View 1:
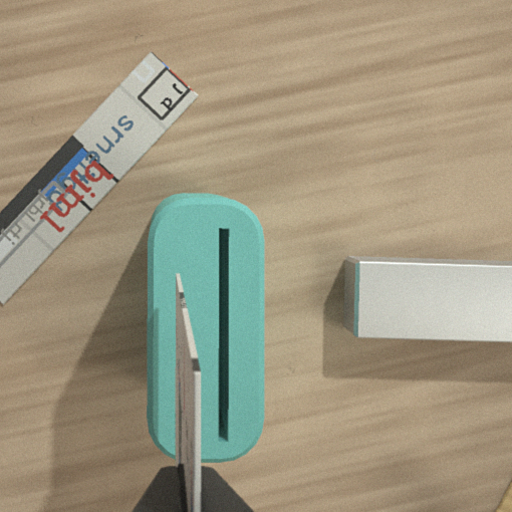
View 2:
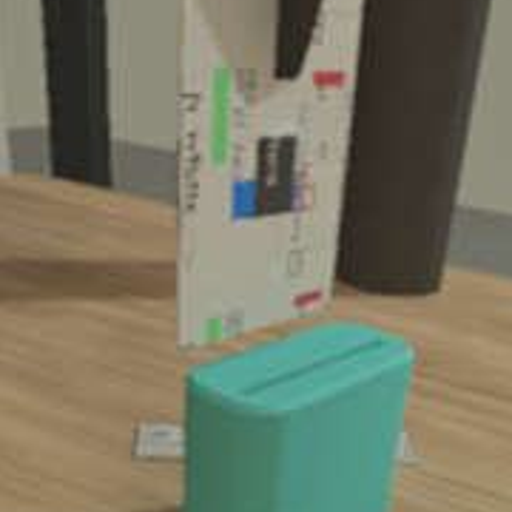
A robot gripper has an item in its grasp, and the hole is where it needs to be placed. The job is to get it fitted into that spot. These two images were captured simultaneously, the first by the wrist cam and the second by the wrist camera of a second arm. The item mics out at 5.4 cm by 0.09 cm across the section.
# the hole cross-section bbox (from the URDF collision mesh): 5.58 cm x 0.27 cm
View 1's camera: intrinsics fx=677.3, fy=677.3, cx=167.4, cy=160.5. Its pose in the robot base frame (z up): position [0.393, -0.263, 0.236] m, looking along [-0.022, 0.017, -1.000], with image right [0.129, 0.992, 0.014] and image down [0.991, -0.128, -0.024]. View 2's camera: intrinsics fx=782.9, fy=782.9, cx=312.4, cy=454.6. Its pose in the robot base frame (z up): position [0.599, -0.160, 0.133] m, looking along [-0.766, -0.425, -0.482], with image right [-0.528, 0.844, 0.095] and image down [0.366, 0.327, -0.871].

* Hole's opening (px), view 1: [223, 334]
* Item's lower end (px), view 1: [177, 381]
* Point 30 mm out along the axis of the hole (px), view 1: [237, 366]
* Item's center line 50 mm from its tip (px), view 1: [185, 467]
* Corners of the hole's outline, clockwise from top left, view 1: [218, 228], [229, 228], [228, 441], [218, 441]
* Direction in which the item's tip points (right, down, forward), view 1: [-0.01, 0.02, 1.00]
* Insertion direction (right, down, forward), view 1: [-0.01, 0.02, 1.00]
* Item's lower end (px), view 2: [259, 328]
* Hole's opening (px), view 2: [319, 364]
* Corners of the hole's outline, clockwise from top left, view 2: [238, 391], [378, 339], [386, 342], [247, 395]
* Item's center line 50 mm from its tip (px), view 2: [273, 110]
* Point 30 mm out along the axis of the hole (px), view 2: [332, 247]
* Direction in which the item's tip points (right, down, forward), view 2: [-0.10, 0.87, 0.48]
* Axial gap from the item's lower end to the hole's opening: 8.2 mm
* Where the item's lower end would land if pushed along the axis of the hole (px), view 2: [257, 358]
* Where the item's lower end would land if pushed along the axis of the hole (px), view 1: [176, 372]

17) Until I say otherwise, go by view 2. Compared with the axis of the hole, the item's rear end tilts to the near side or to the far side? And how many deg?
0.0°

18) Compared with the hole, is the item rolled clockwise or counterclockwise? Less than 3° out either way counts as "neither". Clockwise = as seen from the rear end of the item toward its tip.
neither

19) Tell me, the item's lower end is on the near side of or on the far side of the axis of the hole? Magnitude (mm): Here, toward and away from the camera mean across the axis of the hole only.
Far side, 0.3 mm
